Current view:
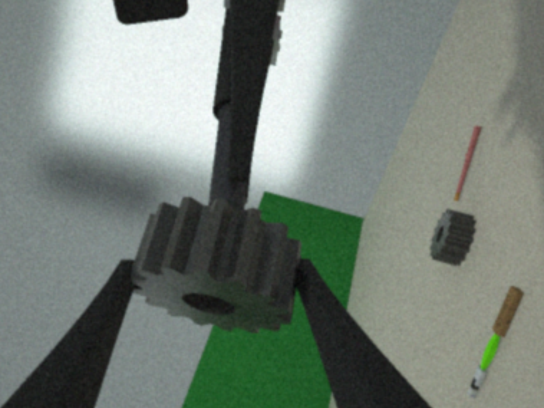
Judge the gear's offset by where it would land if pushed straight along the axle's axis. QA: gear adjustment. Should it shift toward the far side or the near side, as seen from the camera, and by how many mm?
Far side, 26.9 mm

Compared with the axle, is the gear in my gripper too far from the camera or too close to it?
It's too close to the camera.

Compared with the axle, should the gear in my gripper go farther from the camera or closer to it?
It should go farther from the camera.

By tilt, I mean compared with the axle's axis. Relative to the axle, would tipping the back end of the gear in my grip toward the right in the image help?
Yes
